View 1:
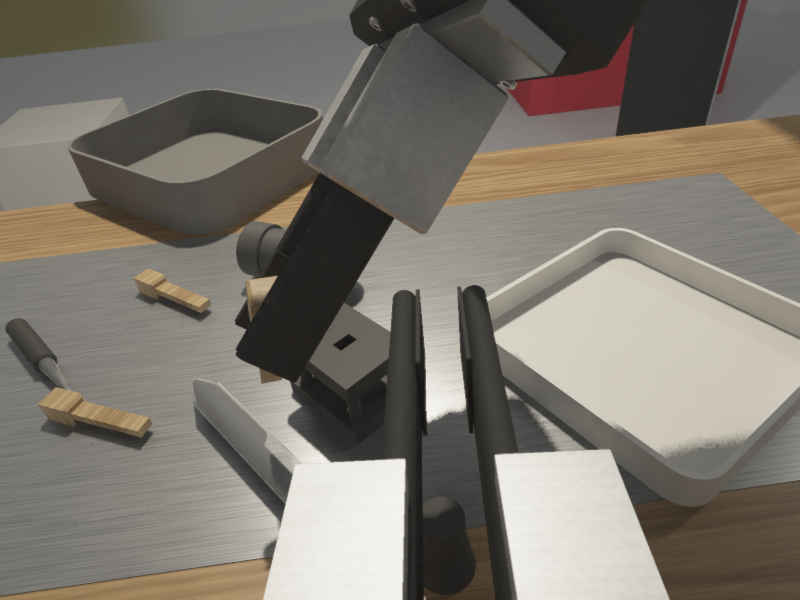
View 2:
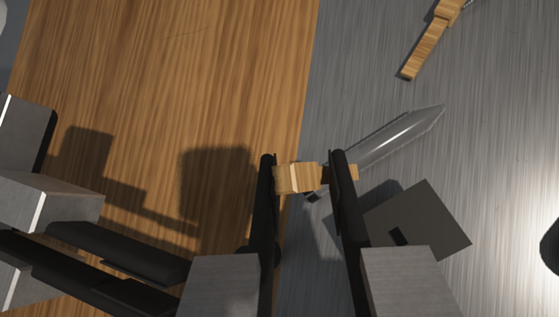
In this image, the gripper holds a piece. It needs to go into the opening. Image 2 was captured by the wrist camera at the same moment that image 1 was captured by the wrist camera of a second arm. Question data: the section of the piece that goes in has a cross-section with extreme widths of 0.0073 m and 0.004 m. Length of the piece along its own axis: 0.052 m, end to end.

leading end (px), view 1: [270, 377]
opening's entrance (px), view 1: [344, 342]
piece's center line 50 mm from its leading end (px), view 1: [266, 293]
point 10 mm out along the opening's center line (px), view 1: [341, 323]
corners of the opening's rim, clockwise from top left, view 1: [332, 344], [348, 333], [356, 339], [340, 350]
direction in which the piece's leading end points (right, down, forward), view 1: [-0.16, 0.59, 0.79]
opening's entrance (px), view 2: [397, 237]
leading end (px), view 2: [354, 172]
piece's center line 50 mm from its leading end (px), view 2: [285, 179]
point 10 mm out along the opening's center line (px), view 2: [396, 238]
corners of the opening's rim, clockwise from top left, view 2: [387, 231], [397, 226], [408, 243], [398, 248]
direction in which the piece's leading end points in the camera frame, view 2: [0.65, -0.02, 0.76]
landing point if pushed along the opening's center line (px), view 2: [356, 174]
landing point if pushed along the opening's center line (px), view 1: [275, 390]
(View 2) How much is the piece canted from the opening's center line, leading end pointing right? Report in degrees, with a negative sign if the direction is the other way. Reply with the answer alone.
18
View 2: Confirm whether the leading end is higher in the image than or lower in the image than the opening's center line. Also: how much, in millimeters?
higher, 29.3 mm
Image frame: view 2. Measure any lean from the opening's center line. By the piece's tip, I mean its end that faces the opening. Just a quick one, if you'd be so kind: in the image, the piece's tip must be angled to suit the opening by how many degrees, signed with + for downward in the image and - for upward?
+9°
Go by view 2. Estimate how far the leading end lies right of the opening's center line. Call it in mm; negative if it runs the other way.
-16.8
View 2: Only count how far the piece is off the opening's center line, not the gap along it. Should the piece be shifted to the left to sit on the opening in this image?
No
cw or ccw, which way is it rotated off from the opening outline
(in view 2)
cw
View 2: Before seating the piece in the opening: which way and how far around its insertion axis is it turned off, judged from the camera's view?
clockwise 27°
